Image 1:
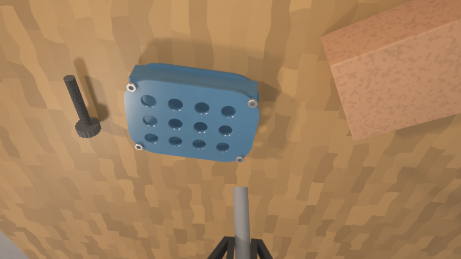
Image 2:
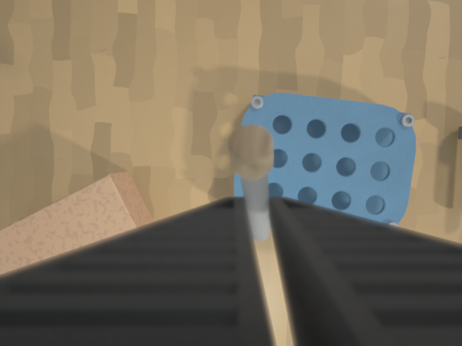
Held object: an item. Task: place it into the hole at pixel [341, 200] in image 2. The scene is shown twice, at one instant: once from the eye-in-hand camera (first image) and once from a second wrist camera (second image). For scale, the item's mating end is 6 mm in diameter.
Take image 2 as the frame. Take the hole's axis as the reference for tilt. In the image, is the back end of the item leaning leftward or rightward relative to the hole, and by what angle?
Leftward, 5°
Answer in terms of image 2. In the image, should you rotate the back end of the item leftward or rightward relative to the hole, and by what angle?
Rightward, 5°
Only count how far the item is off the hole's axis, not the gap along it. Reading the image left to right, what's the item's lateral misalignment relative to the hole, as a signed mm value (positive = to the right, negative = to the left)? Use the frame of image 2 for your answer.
-36.8 mm
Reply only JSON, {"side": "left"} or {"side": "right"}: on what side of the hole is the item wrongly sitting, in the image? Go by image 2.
{"side": "left"}
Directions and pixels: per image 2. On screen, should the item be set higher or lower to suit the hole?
higher
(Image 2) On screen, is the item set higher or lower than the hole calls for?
lower
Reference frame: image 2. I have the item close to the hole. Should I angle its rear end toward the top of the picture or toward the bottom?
Bottom
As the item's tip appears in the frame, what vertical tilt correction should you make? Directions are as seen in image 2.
Tip tilted up
